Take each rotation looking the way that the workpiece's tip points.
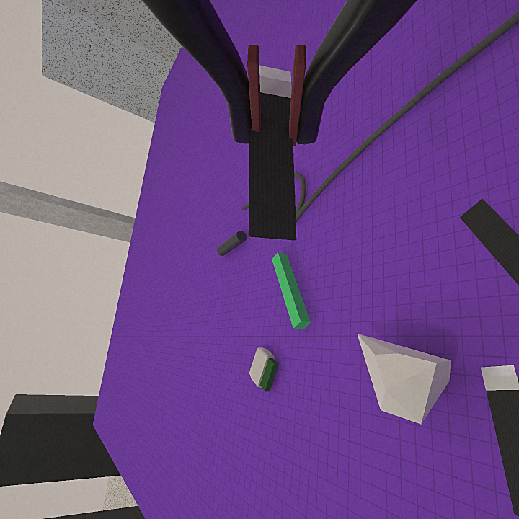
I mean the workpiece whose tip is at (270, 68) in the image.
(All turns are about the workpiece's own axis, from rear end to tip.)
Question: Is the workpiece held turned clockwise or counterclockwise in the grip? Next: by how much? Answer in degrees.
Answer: Clockwise, 16.8°
